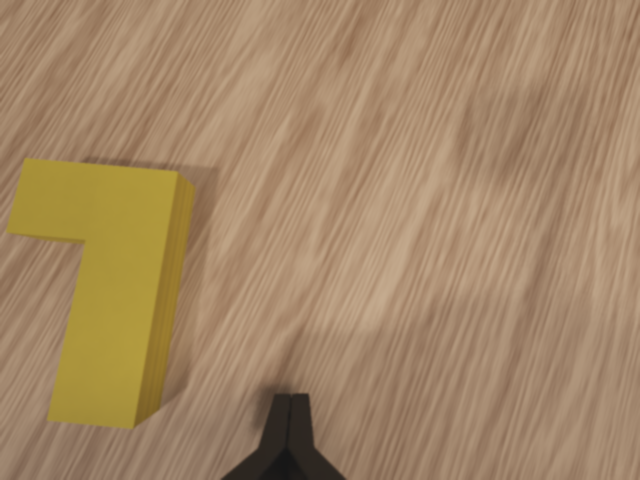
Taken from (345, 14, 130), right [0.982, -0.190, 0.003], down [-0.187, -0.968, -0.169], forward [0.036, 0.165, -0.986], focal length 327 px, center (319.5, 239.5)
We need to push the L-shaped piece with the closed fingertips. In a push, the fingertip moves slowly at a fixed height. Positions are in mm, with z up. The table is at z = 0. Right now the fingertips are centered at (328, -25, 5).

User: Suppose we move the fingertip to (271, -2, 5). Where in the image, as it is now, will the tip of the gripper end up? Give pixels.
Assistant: (125, 379)

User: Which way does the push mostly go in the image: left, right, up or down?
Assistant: left

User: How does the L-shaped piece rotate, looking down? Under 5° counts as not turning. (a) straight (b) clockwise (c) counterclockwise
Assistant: b
